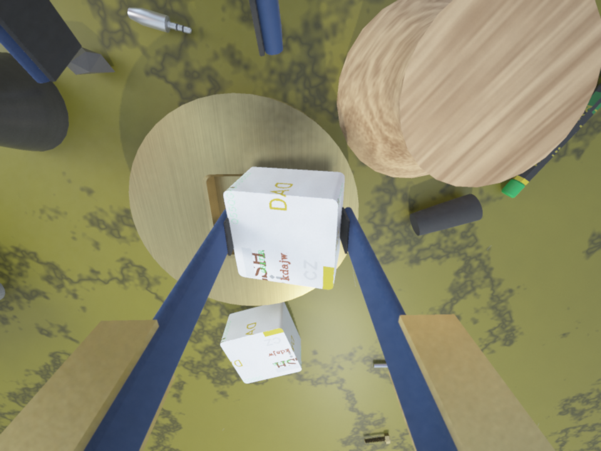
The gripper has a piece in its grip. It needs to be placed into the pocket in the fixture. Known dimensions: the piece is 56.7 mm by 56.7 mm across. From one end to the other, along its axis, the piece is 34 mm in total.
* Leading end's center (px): (296, 212)
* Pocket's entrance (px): (254, 219)
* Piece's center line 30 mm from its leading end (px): (283, 239)
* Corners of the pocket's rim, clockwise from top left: (204, 177), (296, 176), (297, 255), (217, 256)
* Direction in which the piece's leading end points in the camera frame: [0.23, -0.52, 0.82]
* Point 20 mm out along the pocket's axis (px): (249, 232)
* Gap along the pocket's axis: 13 mm
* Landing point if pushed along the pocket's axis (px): (296, 205)
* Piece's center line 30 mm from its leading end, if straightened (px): (296, 234)
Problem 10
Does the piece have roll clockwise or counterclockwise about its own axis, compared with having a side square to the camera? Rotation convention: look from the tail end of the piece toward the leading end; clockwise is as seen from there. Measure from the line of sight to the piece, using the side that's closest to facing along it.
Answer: Counterclockwise
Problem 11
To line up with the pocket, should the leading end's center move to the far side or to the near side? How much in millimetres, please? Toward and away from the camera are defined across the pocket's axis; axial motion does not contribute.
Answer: Far side, 16 mm
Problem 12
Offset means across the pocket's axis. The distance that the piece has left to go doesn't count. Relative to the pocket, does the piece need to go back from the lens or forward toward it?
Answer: Back from the lens, 16 mm.
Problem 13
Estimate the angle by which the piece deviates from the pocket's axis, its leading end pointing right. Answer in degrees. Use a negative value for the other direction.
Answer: 12
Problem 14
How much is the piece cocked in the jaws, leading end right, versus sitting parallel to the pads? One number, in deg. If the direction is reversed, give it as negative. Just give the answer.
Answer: 14
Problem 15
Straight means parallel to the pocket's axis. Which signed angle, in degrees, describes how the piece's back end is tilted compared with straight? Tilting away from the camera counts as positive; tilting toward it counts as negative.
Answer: +10°
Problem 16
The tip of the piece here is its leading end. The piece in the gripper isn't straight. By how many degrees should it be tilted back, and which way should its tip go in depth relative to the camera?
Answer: 10°, tip away from the camera
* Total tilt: 16 degrees
